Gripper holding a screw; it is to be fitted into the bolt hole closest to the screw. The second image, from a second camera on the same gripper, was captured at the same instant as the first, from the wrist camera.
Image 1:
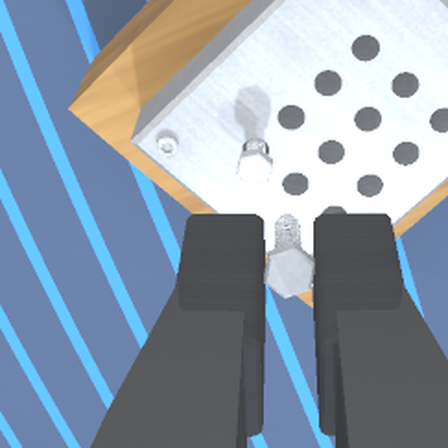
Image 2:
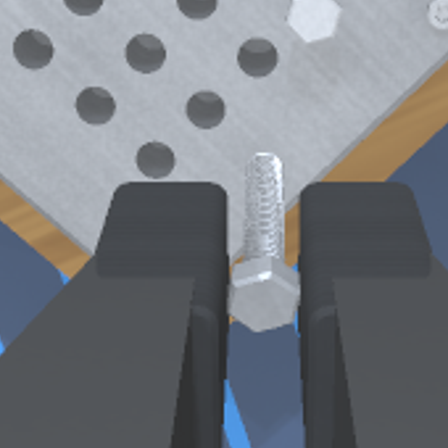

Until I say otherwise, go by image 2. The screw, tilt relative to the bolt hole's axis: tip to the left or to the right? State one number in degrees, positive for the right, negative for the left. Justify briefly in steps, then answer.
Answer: Tip at (265, 167)
20 mm back along its center line: (263, 291)
If it were straight, that would be at (265, 241)
The difference has a component of 2.0 px to the left
At about 11.29 px/mm, that's 2.0 / 11.29 = 0.2 mm
Its back end leans asin(0.2 / 20) = 1° that way, so its tip points to the right
=> 1
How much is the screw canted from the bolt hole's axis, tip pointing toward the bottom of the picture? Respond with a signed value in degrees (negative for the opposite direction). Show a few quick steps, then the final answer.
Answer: Tip at (265, 167)
20 mm back along its center line: (263, 291)
If it were straight, that would be at (265, 241)
The difference has a component of 52.9 px toward the bottom of the picture
At about 10.38 px/mm, that's 52.9 / 10.38 = 5.1 mm
Its back end leans asin(5.1 / 20) = 15° that way, so its tip points toward the top of the picture
=> -15
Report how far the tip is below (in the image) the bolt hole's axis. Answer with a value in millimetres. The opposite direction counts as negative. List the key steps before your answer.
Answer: Tip at (265, 167), bolt hole at (257, 57)
Gap along the axis ≈ 41.5 mm
Pushed straight in, it lands at (264, 66)
Its miss has a component of 8.6 px toward the bottom of the picture
Scale that way ≈ 7.46 px/mm
Offset = 8.6 / 7.46 = 1.2 mm
=> 1.2
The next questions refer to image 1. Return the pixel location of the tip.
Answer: (287, 225)
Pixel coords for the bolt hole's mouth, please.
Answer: (291, 117)
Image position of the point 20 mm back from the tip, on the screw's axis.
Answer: (289, 269)
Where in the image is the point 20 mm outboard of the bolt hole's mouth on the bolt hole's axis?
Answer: (292, 166)
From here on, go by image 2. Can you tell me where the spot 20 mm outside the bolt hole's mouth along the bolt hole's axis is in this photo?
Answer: (256, 99)
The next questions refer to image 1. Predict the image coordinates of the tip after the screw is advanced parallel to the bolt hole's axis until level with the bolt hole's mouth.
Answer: (286, 111)
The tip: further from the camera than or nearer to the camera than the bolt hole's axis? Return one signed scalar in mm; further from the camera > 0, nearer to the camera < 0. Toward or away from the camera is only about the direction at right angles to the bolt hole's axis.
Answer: -1.2
